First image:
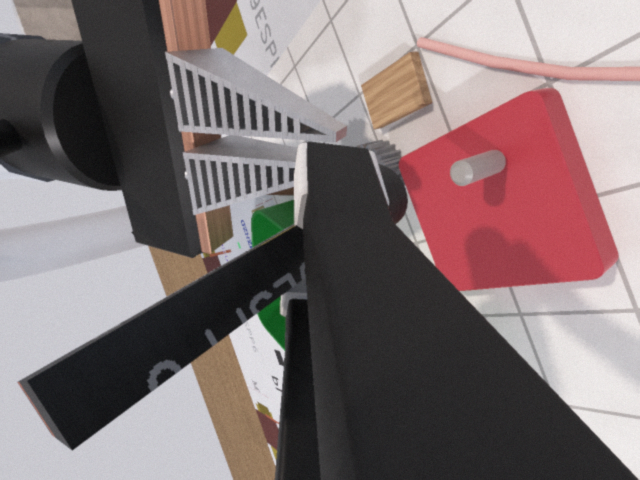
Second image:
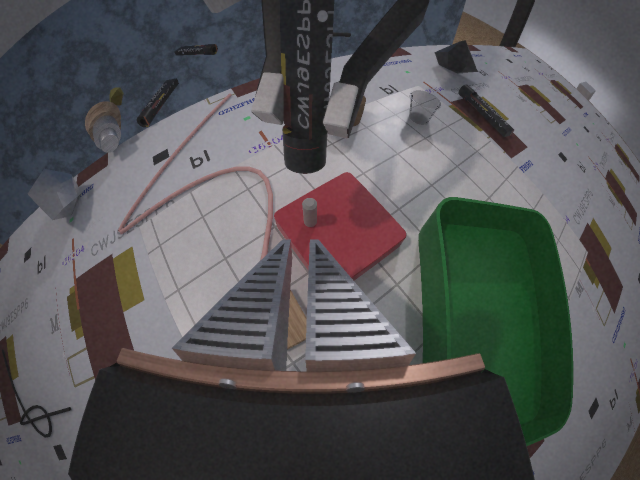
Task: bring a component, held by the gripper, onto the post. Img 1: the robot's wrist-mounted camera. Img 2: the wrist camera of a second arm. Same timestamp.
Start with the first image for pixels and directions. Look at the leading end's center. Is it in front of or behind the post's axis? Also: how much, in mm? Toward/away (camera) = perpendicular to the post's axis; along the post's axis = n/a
1 mm behind
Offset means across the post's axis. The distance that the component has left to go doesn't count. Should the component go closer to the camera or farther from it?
Closer
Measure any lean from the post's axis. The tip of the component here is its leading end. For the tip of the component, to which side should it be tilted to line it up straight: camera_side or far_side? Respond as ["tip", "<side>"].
["tip", "camera_side"]
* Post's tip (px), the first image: (458, 174)
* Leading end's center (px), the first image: (377, 196)
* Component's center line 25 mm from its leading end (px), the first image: (326, 228)
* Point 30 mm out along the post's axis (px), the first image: (400, 194)
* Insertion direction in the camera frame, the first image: [0.78, -0.30, 0.55]
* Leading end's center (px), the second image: (305, 161)
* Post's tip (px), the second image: (309, 202)
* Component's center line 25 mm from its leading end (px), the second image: (304, 113)
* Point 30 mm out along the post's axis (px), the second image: (308, 169)
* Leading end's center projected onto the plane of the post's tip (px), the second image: (307, 205)
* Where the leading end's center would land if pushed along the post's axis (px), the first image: (454, 169)
